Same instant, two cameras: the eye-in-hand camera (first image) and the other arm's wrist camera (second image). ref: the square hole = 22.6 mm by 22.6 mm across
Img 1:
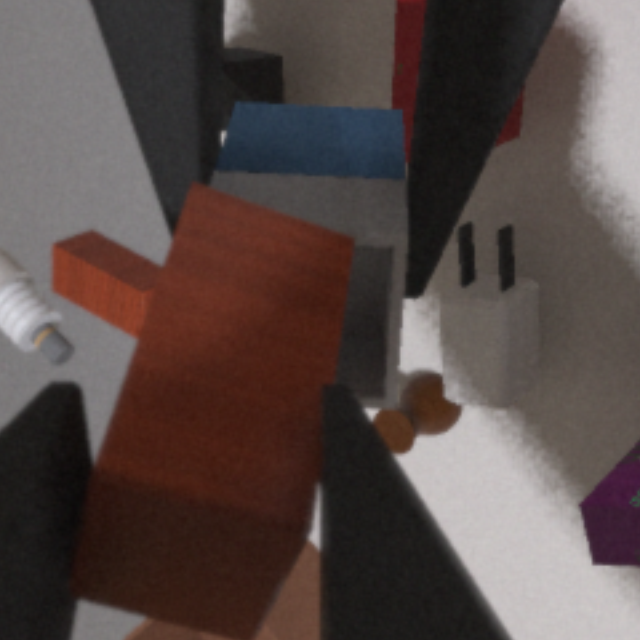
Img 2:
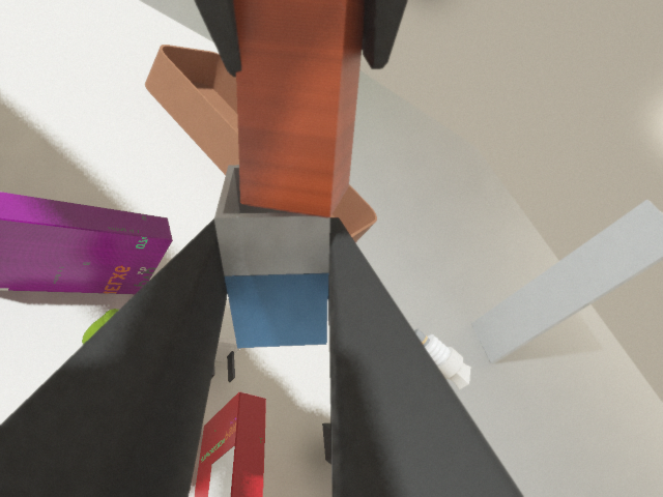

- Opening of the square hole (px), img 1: (302, 322)
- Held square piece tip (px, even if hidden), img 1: (253, 271)
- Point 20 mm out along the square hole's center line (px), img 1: (291, 409)
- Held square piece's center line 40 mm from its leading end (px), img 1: (192, 517)
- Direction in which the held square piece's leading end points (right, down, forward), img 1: [0.07, -0.72, 0.69]
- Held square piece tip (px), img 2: (298, 196)
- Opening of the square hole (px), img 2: (274, 188)
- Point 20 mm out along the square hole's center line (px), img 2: (269, 108)
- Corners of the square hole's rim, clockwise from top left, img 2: (233, 167), (318, 166), (322, 211), (222, 213)
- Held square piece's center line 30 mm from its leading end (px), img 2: (303, 54)
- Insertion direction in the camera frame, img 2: [-0.02, 0.79, 0.61]
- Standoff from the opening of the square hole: 2.5 mm
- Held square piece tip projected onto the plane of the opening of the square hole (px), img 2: (298, 205)
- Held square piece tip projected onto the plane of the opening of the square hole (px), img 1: (255, 262)
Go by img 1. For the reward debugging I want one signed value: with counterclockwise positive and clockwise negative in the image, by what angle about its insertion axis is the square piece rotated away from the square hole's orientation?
-18°
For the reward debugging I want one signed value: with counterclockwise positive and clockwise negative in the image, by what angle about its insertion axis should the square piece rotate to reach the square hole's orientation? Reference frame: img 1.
18°
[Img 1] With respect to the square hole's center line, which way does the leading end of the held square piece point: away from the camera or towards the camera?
Towards
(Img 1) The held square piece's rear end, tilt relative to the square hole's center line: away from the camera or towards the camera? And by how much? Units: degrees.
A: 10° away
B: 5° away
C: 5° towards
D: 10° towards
A
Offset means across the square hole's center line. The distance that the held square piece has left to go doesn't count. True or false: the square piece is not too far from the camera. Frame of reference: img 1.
True
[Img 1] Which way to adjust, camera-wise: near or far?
Far.
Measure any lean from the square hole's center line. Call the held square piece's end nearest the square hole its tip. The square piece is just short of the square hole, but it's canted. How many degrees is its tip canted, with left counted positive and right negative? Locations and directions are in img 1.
-2°
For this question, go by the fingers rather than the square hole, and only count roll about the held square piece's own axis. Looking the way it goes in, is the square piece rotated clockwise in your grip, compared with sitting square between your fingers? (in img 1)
Yes
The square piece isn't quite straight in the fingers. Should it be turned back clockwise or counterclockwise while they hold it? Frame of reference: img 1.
It should be turned back counterclockwise, 17 degrees.
